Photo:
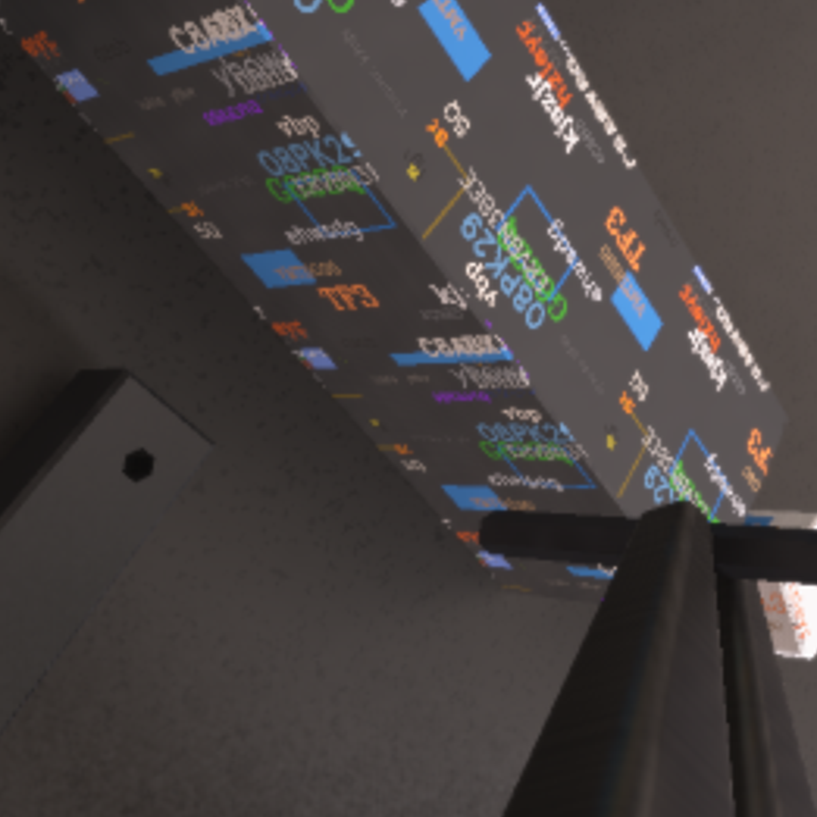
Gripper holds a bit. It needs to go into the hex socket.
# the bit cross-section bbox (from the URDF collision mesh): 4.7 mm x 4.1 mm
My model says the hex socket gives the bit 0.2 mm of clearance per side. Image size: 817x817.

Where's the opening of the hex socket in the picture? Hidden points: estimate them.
(138, 465)

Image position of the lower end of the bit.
(491, 531)

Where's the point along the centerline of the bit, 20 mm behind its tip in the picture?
(638, 543)

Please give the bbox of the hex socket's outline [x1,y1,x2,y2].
[122, 448, 154, 482]

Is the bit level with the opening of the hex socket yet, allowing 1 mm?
no

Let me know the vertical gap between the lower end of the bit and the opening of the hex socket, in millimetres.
75.3

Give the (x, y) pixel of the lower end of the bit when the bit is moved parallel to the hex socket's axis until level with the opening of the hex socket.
(121, 501)

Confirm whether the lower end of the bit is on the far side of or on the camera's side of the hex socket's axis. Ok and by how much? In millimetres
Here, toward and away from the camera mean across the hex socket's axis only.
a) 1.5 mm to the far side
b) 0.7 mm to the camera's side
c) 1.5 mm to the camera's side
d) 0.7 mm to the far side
c

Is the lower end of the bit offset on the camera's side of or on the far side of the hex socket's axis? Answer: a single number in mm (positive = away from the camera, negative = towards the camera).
-1.5

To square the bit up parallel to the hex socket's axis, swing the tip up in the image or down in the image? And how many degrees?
0°

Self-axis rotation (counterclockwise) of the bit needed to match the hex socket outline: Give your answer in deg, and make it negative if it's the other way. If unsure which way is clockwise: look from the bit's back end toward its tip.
1
